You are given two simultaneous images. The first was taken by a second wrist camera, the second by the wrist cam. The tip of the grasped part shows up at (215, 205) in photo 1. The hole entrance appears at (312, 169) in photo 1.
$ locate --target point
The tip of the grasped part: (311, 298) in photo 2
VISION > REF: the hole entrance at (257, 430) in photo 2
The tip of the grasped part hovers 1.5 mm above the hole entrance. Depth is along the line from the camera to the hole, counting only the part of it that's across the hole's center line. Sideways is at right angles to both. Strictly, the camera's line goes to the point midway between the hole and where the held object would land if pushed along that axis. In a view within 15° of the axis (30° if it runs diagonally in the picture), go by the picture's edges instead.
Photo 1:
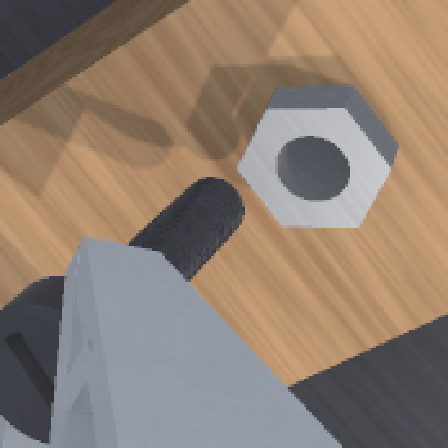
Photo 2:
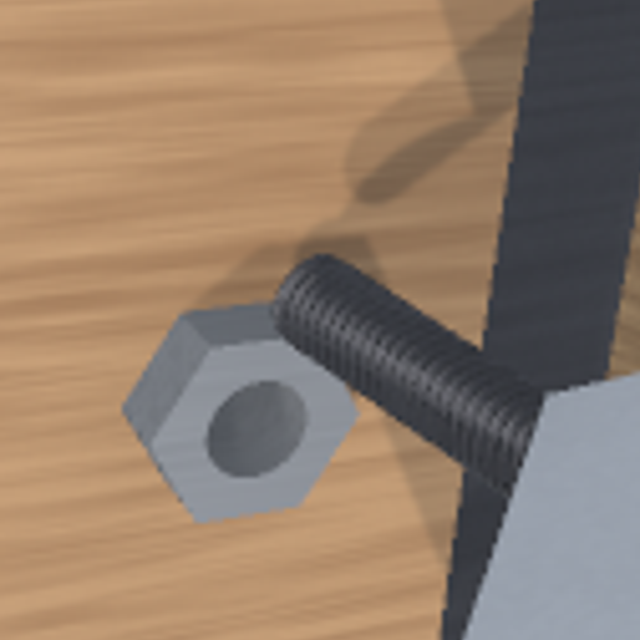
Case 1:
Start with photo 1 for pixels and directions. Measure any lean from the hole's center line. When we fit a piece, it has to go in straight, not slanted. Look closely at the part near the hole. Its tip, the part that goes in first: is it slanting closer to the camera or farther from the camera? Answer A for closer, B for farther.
B
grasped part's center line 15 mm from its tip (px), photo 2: (474, 409)
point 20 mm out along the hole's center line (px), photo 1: (264, 289)
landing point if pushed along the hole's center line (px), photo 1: (219, 197)
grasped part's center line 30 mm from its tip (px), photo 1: (69, 351)
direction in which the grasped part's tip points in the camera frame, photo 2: [-0.70, -0.35, 0.62]
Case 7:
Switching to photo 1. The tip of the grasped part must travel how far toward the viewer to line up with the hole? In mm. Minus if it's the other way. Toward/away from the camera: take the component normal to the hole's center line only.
+7.0
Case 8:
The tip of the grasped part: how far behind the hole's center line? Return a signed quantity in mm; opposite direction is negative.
+7.0
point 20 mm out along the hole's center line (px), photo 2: (412, 611)
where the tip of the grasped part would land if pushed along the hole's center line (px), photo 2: (300, 287)
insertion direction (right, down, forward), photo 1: [0.31, -0.43, 0.85]
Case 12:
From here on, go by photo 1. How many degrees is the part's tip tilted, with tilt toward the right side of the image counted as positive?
9.2°
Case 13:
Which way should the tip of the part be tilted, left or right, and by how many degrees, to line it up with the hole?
Left, 9.2 degrees
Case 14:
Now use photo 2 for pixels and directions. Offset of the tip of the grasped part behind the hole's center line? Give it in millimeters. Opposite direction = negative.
-5.8
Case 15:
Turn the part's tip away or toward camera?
away
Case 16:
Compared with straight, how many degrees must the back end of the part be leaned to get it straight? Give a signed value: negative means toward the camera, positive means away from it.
-5.8°
